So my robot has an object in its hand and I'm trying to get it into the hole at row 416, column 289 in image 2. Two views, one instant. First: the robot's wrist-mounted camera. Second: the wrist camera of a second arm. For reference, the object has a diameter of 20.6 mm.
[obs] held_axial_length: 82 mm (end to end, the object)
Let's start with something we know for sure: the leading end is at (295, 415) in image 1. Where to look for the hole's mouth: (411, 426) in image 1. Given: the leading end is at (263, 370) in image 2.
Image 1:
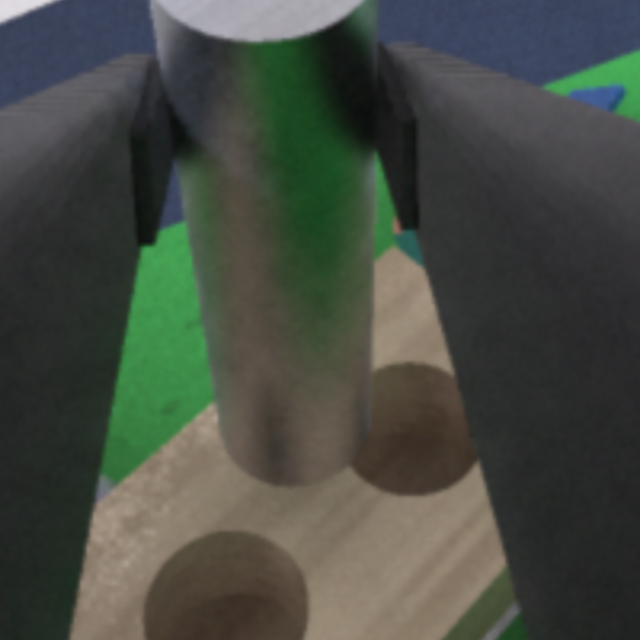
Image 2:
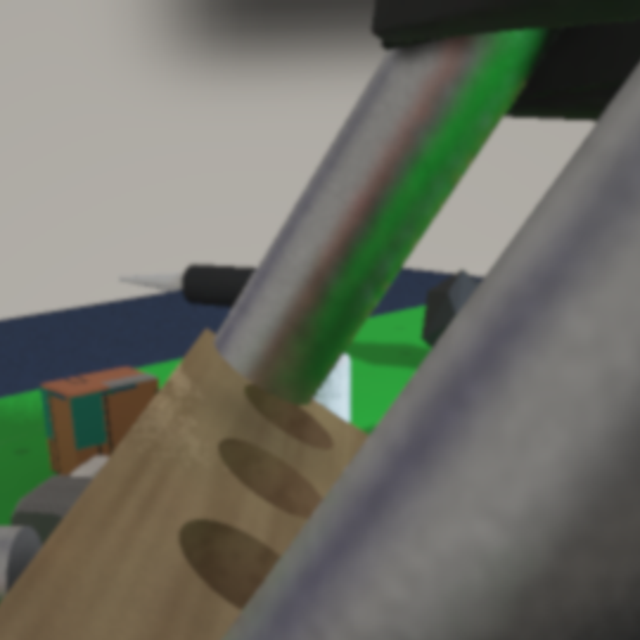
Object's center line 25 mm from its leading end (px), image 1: (288, 312)
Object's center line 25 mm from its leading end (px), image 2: (341, 247)
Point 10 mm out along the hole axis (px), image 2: (317, 374)
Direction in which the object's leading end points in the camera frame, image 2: [-0.52, 0.74, 0.43]
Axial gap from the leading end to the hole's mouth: 8 mm
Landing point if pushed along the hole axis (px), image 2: (239, 407)
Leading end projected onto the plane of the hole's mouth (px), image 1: (296, 445)

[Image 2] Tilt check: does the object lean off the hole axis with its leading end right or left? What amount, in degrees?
0°

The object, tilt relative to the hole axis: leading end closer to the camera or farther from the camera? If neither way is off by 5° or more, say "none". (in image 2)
none

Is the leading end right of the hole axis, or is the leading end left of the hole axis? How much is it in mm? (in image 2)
9 mm left

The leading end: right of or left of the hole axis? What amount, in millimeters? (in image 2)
9 mm left

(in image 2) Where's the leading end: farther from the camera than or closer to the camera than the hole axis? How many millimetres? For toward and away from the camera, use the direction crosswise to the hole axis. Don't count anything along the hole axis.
14 mm closer

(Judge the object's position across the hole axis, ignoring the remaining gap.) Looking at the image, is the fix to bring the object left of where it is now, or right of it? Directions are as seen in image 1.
The fix is to bring it right.

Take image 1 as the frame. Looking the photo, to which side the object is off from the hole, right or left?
Left

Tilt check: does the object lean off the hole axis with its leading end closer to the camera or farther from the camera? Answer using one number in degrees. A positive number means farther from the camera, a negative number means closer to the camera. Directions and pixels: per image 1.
0

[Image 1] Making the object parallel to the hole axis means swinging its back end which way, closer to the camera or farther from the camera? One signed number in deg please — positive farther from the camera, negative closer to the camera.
0

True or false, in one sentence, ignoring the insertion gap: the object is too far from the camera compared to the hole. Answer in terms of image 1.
False, it is not too far from the camera.

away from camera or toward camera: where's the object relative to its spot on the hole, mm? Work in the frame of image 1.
toward camera, 3 mm
